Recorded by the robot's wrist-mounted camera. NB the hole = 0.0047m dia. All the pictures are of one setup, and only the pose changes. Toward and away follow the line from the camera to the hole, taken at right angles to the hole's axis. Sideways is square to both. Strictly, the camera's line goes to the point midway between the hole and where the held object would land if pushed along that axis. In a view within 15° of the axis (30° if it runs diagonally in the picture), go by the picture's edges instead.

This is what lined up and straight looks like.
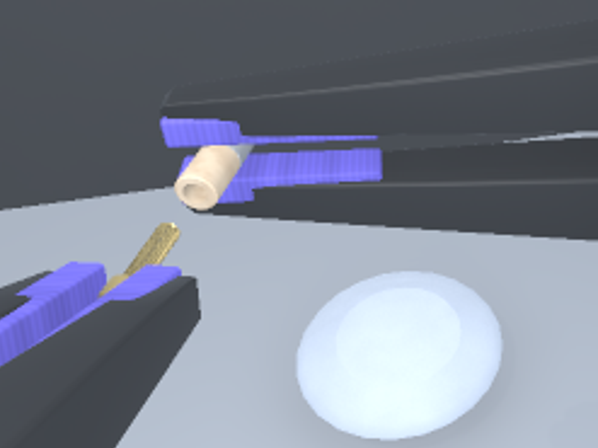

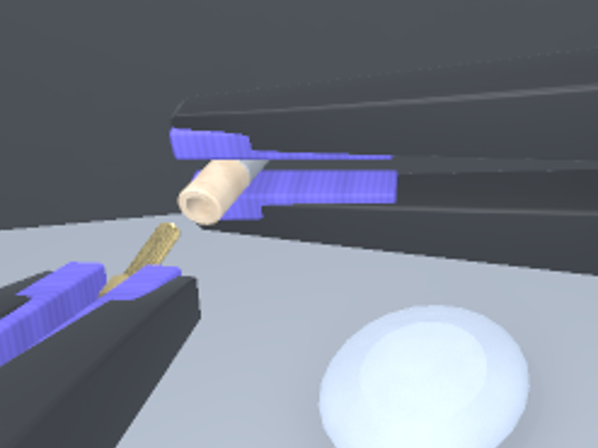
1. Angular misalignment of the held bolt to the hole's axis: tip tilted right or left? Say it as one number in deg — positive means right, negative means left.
-5.1
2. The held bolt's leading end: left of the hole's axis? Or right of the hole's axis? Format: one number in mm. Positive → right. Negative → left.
-1.1

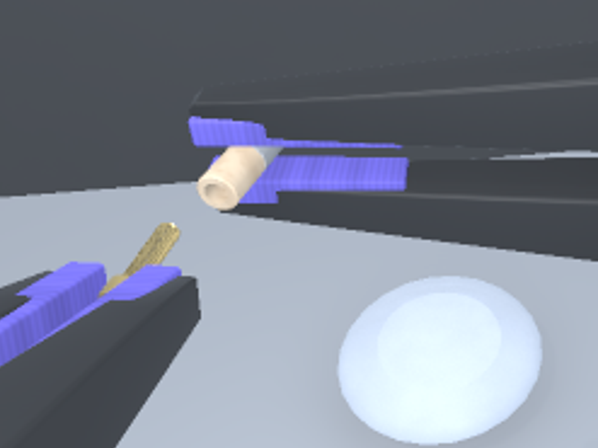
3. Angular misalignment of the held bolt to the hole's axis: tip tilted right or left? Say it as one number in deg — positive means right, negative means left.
-4.7
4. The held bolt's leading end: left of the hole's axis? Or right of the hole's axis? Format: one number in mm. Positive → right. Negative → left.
-1.9

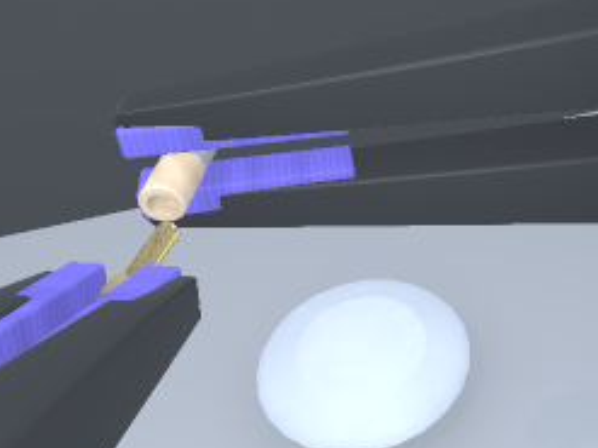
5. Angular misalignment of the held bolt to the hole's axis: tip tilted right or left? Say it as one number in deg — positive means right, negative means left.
5.2
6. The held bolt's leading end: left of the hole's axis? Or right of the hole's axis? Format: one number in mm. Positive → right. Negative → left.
3.1

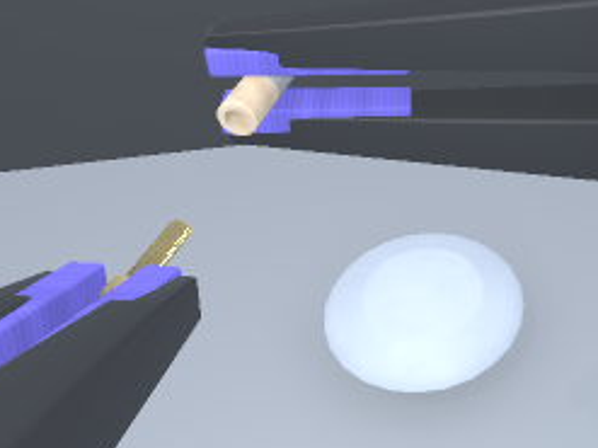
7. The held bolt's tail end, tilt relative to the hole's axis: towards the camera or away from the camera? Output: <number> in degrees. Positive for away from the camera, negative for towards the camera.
5.5
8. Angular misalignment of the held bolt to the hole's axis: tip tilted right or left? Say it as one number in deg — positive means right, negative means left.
2.7
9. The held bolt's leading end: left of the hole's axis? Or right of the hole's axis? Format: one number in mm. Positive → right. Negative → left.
3.5

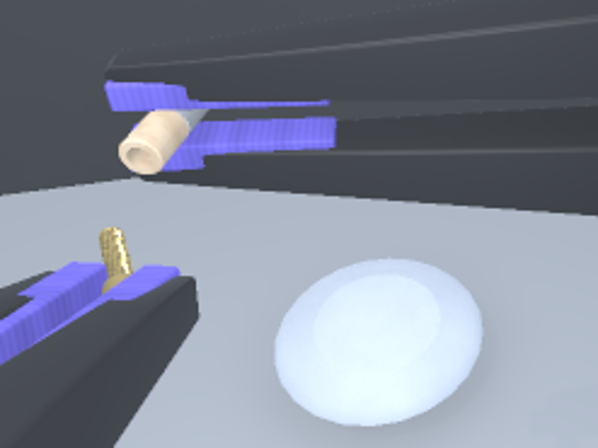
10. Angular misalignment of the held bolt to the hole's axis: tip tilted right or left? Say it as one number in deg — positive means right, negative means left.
-23.6
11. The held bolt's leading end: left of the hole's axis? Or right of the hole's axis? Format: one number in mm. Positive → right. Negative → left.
4.4

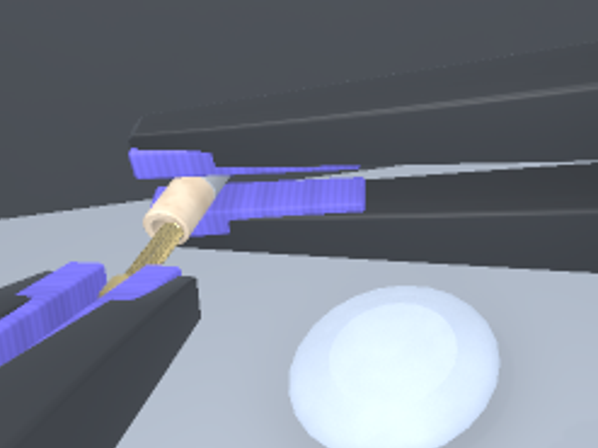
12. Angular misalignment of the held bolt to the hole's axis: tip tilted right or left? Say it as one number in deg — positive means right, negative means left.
1.3
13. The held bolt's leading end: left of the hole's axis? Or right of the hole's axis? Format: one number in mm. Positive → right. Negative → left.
1.2

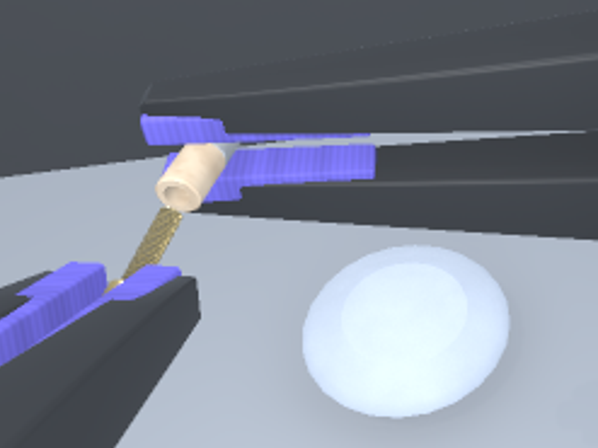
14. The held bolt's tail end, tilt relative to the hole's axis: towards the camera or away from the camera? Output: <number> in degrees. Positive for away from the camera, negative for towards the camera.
15.1
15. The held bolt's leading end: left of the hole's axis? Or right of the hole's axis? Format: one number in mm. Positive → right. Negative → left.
0.8
